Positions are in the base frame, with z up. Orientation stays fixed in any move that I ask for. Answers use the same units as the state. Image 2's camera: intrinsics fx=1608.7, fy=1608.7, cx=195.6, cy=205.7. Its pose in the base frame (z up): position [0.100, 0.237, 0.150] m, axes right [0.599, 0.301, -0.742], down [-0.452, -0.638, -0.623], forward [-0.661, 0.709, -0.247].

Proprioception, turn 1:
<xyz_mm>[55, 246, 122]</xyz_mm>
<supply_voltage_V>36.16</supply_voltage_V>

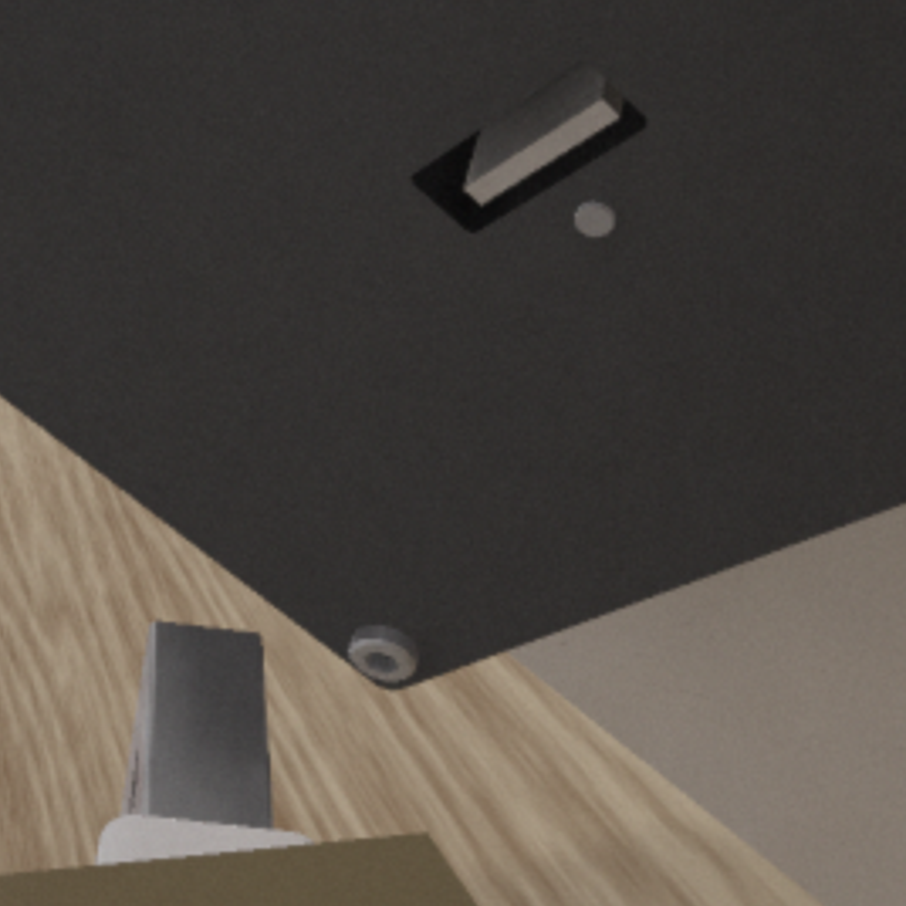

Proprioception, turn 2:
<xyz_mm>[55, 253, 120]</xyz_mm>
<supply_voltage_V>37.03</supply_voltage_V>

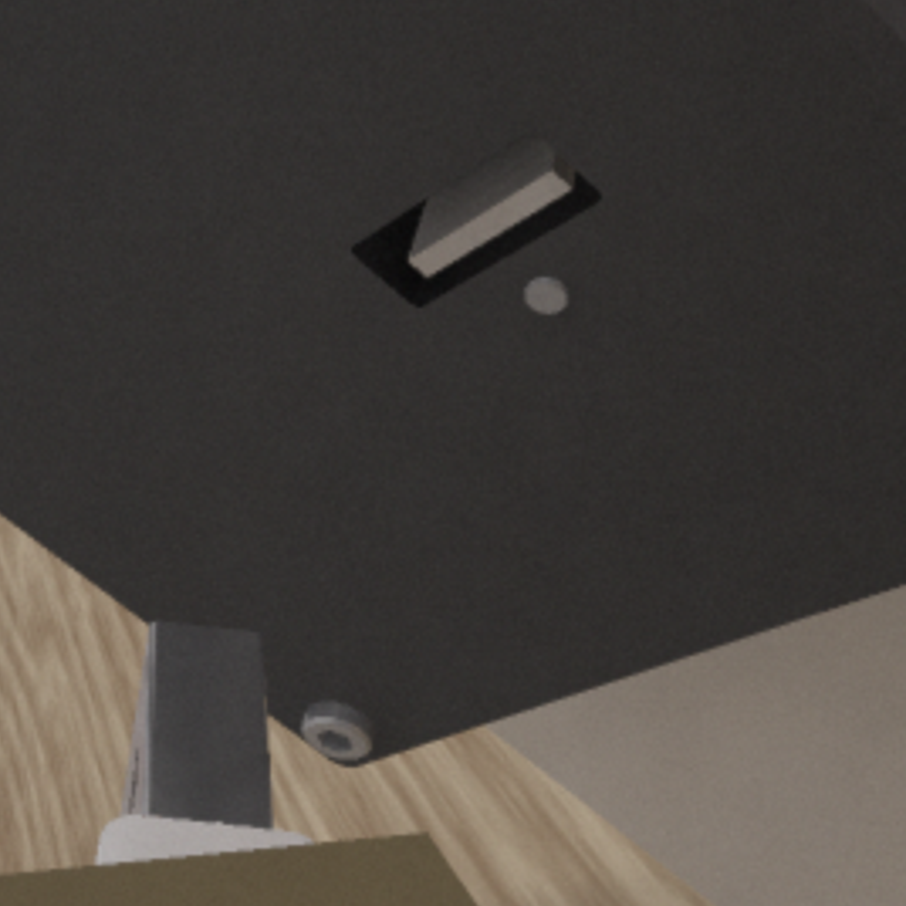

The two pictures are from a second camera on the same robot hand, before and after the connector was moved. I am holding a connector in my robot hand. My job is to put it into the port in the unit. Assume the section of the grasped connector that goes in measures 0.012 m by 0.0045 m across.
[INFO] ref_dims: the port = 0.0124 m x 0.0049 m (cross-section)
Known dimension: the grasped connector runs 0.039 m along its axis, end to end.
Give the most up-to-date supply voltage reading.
37.03 V

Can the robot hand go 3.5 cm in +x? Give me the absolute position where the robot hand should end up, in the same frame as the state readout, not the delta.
[90, 253, 120]
